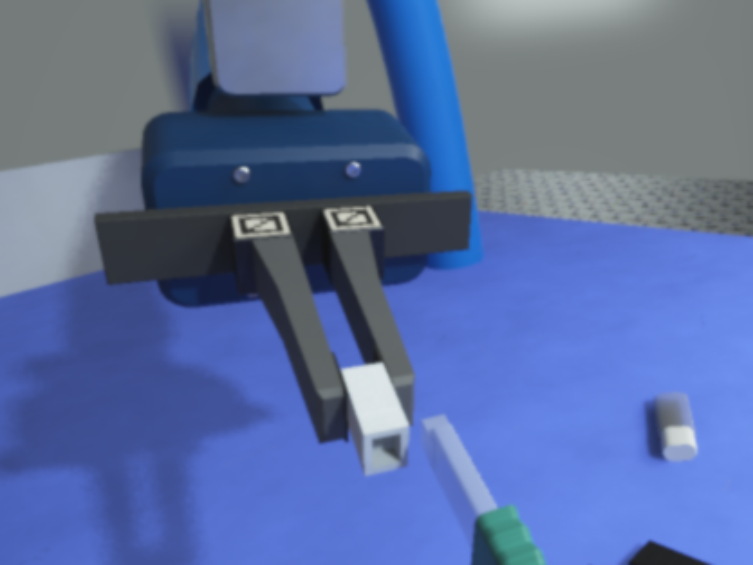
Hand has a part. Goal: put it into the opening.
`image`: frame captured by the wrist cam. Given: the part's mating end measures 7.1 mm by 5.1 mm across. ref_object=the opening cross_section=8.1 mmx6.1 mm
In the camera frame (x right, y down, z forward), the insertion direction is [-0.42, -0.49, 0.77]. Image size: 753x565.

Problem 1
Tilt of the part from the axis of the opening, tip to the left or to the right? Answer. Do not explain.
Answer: Left

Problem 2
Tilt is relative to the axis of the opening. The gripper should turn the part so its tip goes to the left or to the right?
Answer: So the tip goes to the right.

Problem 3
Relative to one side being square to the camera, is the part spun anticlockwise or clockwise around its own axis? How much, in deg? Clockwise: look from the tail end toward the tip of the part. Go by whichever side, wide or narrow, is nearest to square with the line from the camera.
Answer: 22° clockwise

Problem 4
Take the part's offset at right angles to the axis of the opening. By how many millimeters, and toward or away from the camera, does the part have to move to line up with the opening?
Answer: 0.8 mm away from the camera.

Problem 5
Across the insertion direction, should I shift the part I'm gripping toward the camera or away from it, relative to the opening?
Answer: I should shift it away from the camera.

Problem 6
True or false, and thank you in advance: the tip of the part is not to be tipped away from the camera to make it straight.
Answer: False

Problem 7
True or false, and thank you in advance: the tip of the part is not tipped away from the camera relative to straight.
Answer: True

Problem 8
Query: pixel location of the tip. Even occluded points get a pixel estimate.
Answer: x=432, y=429

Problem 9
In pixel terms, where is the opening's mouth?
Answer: x=386, y=451

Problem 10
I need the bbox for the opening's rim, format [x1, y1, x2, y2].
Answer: [372, 433, 401, 468]

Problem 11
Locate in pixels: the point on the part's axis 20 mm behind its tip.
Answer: x=467, y=495

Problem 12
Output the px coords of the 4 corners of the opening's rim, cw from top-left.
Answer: x=372, y=439, x=401, y=433, x=400, y=462, x=372, y=468

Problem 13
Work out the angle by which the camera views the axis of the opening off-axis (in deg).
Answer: 44

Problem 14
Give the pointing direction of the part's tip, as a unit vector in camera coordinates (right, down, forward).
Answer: [-0.46, -0.51, 0.73]

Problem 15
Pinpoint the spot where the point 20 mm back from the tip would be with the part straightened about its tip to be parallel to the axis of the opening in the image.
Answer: x=462, y=494

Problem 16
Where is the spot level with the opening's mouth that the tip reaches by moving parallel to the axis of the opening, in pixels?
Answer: x=431, y=427
